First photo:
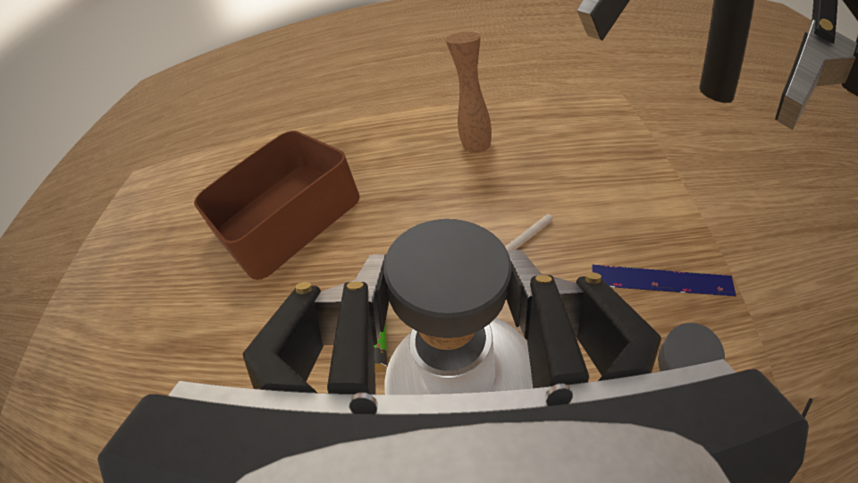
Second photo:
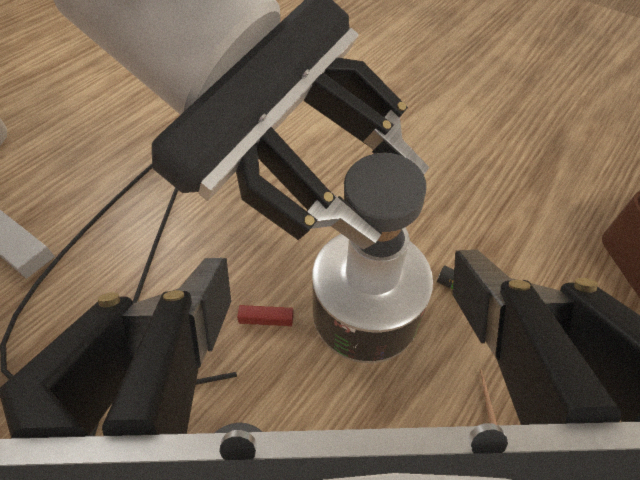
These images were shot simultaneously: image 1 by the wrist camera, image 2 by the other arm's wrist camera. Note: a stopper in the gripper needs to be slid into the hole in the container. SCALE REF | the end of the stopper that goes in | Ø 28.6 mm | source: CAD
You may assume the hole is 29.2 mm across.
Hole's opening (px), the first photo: (450, 338)
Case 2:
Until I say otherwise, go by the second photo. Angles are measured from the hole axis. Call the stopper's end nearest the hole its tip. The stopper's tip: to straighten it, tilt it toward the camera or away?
Toward, by 7°.
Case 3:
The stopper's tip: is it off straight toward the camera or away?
Away, by 7°.
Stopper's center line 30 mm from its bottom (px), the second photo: (384, 191)
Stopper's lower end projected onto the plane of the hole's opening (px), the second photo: (379, 236)
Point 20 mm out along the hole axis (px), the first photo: (443, 312)
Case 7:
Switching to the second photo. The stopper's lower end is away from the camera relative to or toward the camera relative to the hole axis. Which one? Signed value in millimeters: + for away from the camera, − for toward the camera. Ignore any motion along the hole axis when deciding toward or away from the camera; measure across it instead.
-0.2
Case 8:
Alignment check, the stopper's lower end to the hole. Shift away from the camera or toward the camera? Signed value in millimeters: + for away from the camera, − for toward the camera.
0.2
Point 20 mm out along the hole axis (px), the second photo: (383, 214)
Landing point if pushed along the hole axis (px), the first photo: (450, 338)
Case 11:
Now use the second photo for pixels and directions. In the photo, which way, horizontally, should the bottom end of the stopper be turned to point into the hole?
Left
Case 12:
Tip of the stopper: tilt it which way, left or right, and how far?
3° to the left
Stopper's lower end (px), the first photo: (447, 323)
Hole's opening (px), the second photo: (379, 236)
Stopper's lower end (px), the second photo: (381, 223)
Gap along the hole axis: 11.9 mm
